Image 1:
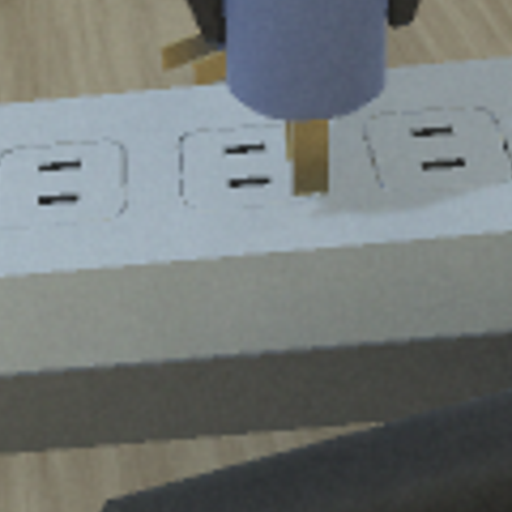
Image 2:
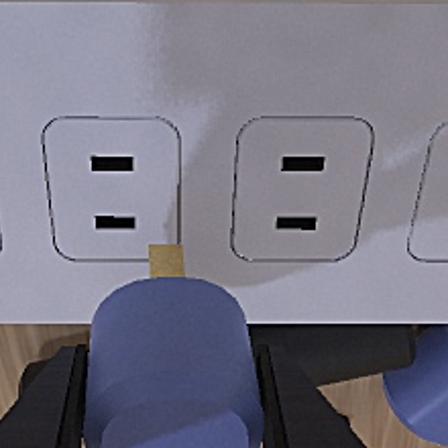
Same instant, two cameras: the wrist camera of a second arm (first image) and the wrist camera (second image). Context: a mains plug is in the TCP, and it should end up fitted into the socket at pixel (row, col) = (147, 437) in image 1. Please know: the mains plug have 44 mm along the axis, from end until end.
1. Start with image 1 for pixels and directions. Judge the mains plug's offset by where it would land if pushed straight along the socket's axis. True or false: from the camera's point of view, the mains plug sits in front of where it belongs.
True
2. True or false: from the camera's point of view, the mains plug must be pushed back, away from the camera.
True
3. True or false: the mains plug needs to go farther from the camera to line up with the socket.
True
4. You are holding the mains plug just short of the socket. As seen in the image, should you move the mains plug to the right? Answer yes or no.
Yes
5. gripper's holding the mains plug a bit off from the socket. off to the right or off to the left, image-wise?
to the left
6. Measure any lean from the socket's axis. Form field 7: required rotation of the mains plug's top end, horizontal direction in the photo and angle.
Left, 2°
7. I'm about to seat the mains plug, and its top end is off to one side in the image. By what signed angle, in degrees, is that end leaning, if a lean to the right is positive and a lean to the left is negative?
2°
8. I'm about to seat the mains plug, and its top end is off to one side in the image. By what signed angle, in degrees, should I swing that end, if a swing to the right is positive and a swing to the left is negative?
-2°
